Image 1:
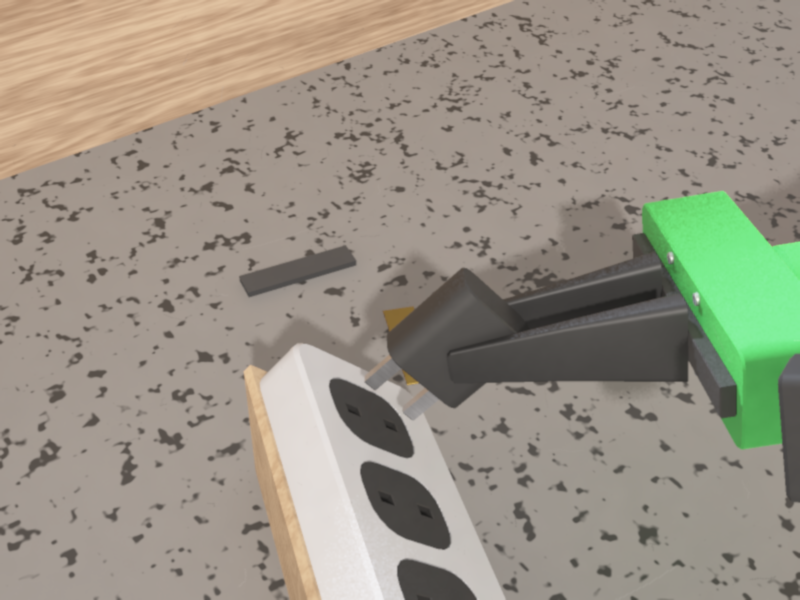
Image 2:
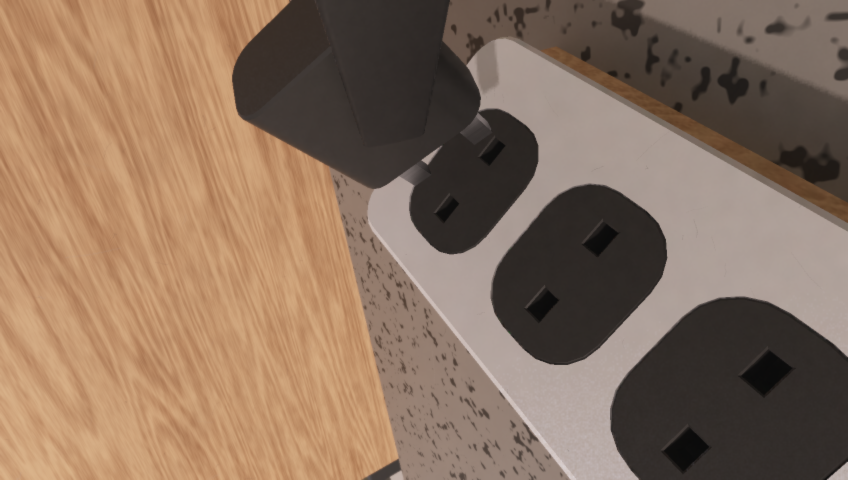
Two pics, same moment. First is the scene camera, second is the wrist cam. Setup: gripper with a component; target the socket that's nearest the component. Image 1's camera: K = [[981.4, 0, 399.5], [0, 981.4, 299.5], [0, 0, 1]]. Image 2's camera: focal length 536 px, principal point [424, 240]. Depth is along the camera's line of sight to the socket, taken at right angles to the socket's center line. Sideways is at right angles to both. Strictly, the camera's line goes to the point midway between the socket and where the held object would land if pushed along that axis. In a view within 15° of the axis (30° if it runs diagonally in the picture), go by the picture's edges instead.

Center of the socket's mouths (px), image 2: [468, 179]
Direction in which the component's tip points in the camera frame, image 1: [-0.71, 0.63, 0.32]
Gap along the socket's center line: 8.6 mm
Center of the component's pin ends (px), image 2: [451, 155]
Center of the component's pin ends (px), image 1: [388, 399]
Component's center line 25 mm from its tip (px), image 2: [400, 116]
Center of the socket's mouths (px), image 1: [372, 417]
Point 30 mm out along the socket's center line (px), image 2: [406, 139]
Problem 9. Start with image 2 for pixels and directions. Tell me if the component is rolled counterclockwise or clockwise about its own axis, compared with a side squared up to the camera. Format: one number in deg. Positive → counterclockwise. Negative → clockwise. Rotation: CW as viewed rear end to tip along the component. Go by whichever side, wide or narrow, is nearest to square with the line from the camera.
-24
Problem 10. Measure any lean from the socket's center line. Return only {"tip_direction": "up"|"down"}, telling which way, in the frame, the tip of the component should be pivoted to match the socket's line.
{"tip_direction": "up"}
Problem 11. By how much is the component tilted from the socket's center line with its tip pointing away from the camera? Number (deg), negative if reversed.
2
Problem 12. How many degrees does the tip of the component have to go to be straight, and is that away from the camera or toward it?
2°, toward the camera
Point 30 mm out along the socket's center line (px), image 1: [422, 370]
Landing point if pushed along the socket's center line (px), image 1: [374, 412]
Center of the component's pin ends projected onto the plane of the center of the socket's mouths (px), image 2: [467, 166]
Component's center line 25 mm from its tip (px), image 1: [431, 362]
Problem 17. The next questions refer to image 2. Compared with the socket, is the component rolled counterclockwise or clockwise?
Clockwise
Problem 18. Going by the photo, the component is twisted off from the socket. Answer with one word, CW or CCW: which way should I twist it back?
CCW
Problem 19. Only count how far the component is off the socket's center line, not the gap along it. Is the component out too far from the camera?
Yes
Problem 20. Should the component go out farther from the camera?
No
